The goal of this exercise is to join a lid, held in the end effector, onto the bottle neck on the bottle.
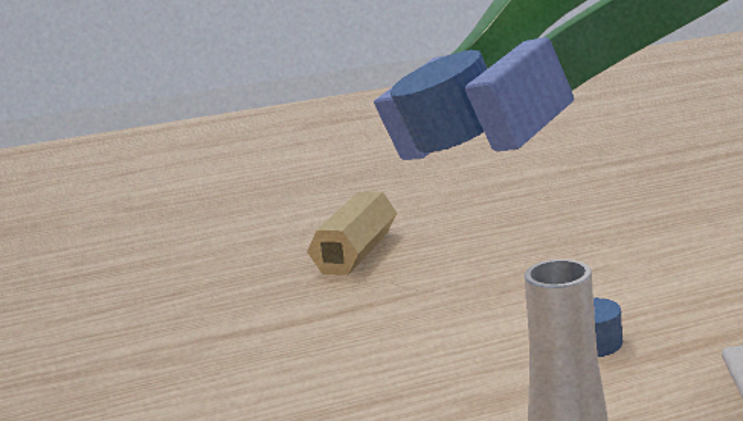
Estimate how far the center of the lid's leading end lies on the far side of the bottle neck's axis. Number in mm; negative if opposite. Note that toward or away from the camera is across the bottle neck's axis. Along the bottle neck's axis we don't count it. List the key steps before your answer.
Leading end at (461, 128), bottle neck at (557, 272)
Gap along the axis ≈ 31.6 mm
Pushed straight on, it lands at (473, 265)
Its miss has a component of 13.5 px away from the camera
Scale that way ≈ 1.9 px/mm
Offset = 13.5 / 1.9 = 7.1 mm
So: 7.1
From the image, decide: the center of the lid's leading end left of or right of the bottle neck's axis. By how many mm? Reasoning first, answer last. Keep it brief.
Leading end at (461, 128), bottle neck at (557, 272)
Gap along the axis ≈ 31.6 mm
Pushed straight on, it lands at (473, 265)
Its miss has a component of 83.4 px left
Scale that way ≈ 4.62 px/mm
Offset = 83.4 / 4.62 = 18.1 mm
So: left, 18.1 mm
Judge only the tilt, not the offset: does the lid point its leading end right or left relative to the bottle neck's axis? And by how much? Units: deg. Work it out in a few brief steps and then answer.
Leading end at (461, 128)
10 mm back along its center line: (441, 86)
If it were straight, that would be at (456, 82)
The difference has a component of 15.4 px left
At about 4.81 px/mm, that's 15.4 / 4.81 = 3.2 mm
Its upper end leans asin(3.2 / 10) = 19° that way, so its leading end points right
So: right, 19 degrees
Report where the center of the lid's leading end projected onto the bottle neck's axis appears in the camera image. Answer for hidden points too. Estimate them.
(548, 131)
